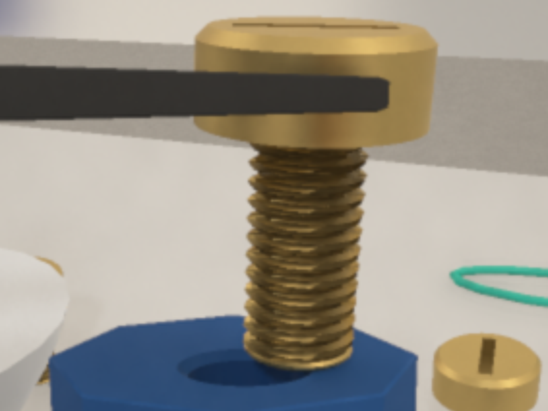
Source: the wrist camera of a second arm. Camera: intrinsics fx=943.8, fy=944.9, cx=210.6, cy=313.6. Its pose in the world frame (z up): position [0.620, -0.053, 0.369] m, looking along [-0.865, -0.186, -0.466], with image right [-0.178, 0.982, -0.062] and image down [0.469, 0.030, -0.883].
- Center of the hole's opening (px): (245, 366)
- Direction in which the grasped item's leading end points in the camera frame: [-0.02, 0.93, 0.38]
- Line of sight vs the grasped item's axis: 66°
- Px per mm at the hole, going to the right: 5.6
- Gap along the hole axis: 2.4 mm
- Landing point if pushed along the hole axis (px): (297, 362)
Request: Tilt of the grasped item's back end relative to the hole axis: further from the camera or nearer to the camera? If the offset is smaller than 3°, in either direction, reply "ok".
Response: Nearer
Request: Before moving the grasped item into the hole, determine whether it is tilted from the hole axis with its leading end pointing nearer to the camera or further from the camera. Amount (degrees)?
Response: Further, 9°
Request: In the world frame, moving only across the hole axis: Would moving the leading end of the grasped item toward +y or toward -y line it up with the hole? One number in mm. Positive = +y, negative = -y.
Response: -8.8
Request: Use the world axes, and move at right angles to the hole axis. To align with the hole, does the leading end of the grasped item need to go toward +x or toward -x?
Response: +x
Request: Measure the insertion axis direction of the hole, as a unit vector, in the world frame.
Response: [0.27, 0.00, -0.96]
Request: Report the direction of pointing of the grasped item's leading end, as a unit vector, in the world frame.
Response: [0.11, -0.06, -0.99]
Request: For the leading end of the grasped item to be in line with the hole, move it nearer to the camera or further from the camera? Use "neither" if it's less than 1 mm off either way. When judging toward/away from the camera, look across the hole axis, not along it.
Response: Nearer
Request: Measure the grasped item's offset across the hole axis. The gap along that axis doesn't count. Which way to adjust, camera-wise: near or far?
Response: Near.
